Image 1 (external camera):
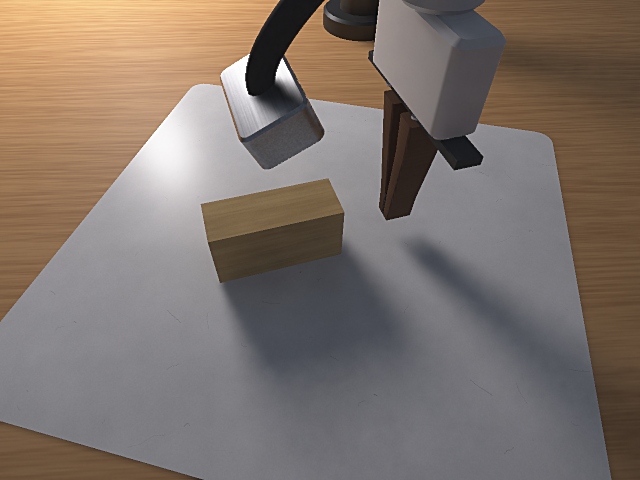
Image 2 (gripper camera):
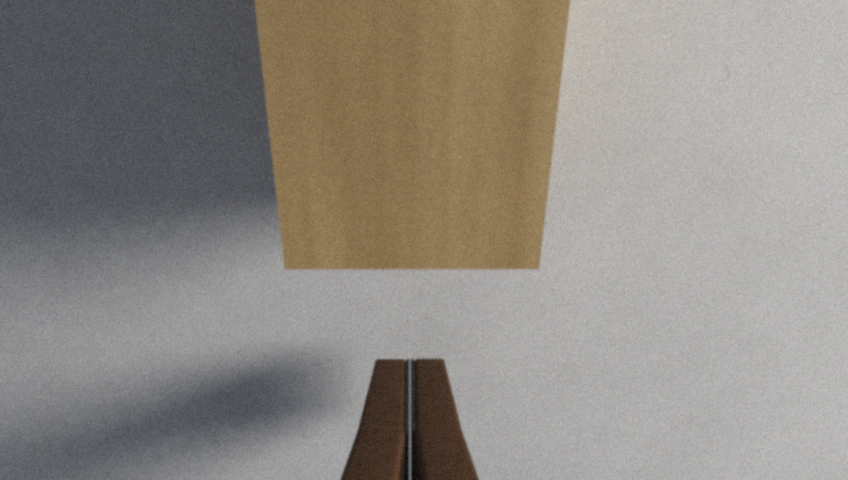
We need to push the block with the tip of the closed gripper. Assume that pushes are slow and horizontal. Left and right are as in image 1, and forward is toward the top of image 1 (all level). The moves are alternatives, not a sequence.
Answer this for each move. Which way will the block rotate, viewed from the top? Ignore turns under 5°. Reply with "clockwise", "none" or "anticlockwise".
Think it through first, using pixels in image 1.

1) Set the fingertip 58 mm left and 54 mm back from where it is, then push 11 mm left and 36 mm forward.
Center of mass: [274, 230]
Path: [313, 270] to [297, 228]
Looking along the push, its line passes 17 mm right of the center of mass.
Pushing on the right turns it counterclockwise.
Answer: anticlockwise

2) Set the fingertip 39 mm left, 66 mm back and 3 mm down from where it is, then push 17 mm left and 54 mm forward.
Center of mass: [274, 230]
Path: [343, 290] to [317, 225]
Looking along the push, its line passes 31 mm right of the center of mass.
Pushing on the right turns it counterclockwise.
Answer: anticlockwise

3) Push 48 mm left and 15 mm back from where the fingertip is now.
Center of mass: [274, 230]
Path: [394, 210] to [328, 225]
The line of the push goes through the center of mass.
That leaves almost no lever to turn it.
Answer: none

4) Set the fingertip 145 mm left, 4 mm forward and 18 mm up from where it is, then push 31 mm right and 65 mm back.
Center of mass: [274, 230]
Path: [188, 187] to [218, 263]
Looking along the push, its line passes 42 mm right of the center of mass.
Pushing on the right turns it counterclockwise.
Answer: anticlockwise

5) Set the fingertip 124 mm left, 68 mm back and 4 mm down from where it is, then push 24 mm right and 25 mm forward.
Center of mass: [274, 230]
Path: [207, 292] to [249, 261]
Looking along the push, its line passes 1 mm right of the center of mass.
The fingertip meets that side 62° from head-on, so it slides along it, and the force ends up left of the center of mass.
That turns it clockwise.
Answer: clockwise

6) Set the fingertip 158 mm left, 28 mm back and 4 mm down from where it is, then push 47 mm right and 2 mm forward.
Center of mass: [274, 230]
Path: [167, 243] to [236, 241]
The line of the push goes through the center of mass.
That leaves almost no lever to turn it.
Answer: none
